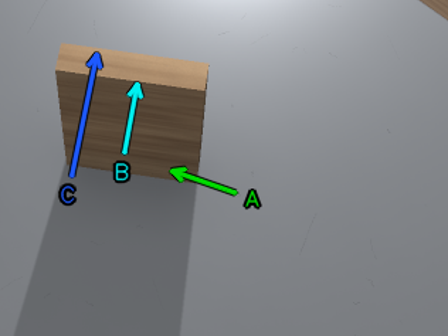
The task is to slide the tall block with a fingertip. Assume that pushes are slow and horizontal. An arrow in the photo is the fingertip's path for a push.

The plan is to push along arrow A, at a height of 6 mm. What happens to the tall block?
It slides along with almost no turn.
